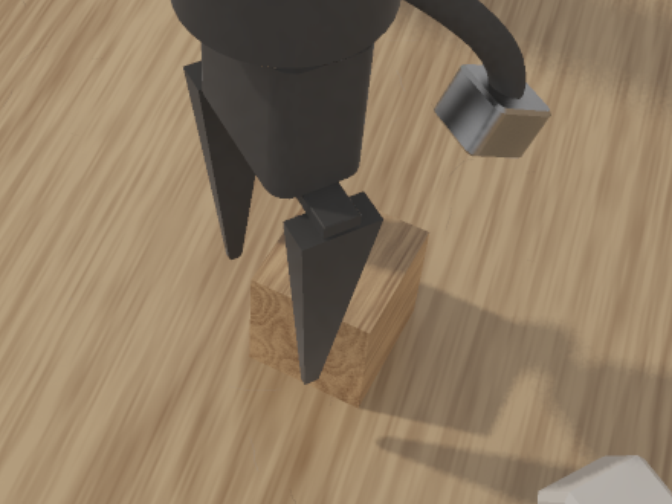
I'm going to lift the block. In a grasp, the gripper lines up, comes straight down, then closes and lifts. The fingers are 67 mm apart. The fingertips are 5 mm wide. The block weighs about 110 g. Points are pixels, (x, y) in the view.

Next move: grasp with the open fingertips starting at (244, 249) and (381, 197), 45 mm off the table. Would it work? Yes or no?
No
